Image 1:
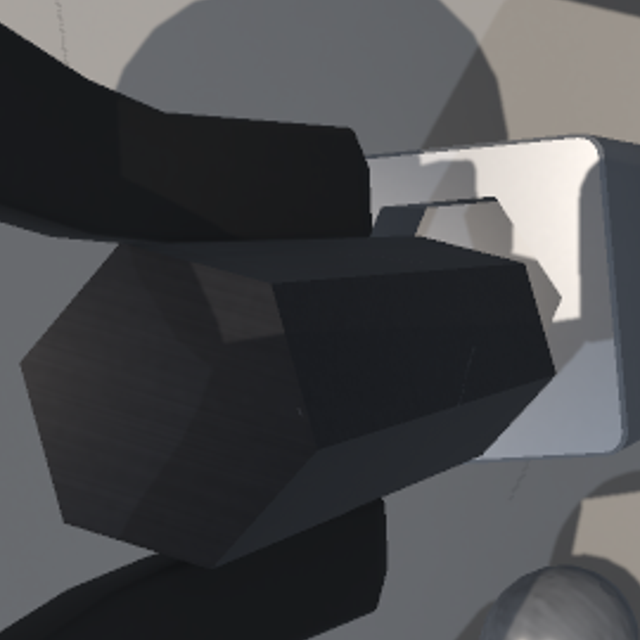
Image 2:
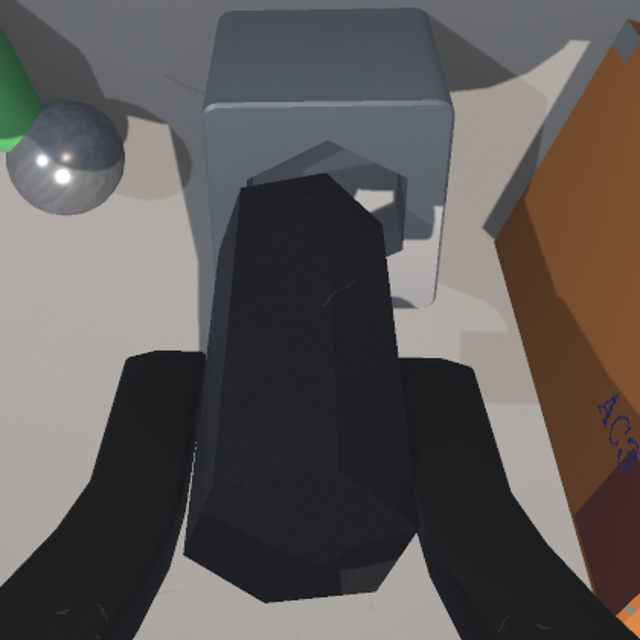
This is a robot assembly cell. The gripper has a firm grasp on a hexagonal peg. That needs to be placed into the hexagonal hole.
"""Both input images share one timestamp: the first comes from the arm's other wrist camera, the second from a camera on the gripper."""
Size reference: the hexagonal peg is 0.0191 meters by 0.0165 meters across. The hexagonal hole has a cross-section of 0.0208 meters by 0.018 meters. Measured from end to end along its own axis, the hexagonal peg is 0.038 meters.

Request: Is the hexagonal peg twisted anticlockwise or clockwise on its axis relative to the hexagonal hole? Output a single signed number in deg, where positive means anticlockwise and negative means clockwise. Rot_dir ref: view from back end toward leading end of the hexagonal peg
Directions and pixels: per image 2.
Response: -18
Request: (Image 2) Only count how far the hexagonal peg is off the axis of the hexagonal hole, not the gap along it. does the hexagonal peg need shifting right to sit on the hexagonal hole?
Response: yes
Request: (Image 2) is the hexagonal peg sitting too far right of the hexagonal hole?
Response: no
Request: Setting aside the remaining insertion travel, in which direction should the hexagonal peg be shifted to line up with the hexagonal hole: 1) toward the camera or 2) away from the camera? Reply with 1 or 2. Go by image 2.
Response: 1
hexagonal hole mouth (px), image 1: (446, 306)
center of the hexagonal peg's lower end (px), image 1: (450, 345)
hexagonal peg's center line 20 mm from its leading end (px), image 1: (328, 371)
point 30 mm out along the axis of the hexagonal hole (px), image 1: (247, 335)
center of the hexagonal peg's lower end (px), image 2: (299, 238)
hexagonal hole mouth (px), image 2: (326, 215)
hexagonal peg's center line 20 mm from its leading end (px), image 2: (299, 370)
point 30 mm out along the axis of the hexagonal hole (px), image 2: (335, 424)
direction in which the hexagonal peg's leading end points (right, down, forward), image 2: [0.02, -0.58, 0.81]
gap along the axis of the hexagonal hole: 2.5 mm
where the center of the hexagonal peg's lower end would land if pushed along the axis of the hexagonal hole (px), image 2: (299, 224)
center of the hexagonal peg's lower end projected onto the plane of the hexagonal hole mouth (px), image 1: (463, 342)
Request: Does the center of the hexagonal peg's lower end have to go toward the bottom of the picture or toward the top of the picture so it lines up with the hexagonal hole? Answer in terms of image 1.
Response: up
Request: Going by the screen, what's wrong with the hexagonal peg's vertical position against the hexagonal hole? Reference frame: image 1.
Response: It's low
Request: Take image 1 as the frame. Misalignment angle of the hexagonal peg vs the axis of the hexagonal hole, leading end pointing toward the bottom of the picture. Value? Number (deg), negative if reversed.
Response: 0
